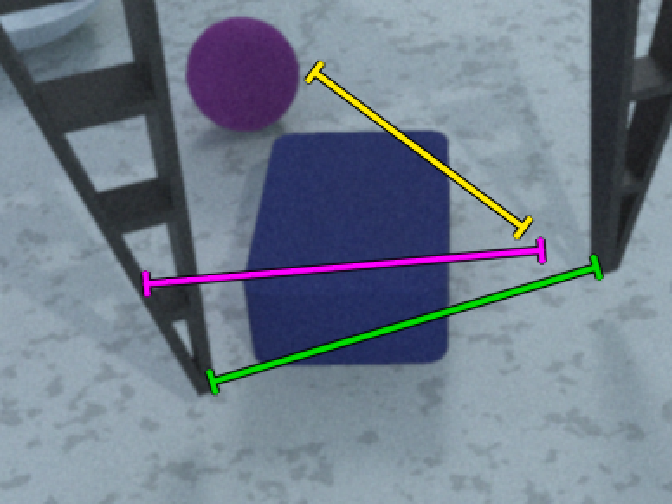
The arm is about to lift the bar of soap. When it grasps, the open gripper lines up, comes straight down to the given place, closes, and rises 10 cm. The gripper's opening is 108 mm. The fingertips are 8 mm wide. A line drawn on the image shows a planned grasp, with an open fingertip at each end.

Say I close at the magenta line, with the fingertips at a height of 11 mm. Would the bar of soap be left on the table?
No
